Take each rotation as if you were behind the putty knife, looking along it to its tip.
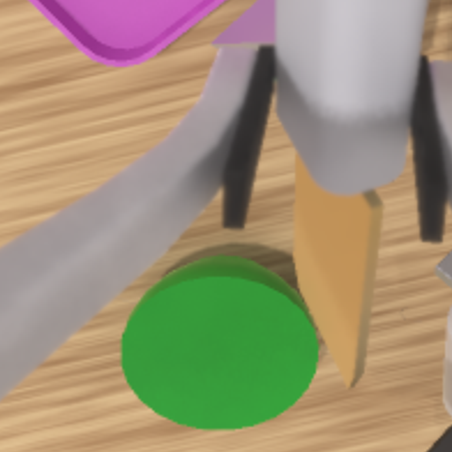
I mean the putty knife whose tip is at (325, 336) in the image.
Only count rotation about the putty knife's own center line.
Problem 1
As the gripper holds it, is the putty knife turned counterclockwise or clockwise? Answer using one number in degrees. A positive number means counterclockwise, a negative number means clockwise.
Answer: 28

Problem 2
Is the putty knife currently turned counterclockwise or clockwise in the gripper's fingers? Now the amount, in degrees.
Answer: Counterclockwise, 28 degrees
